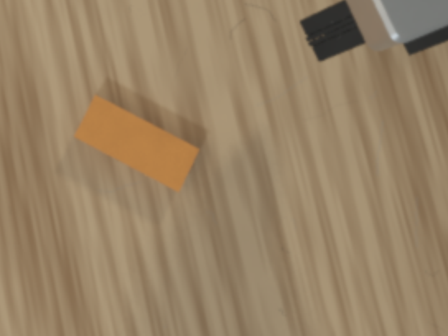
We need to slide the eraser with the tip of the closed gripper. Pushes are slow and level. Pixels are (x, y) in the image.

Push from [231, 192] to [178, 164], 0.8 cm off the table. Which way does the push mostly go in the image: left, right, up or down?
left

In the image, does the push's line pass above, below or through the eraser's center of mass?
Through it

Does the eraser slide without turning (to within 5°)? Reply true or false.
true
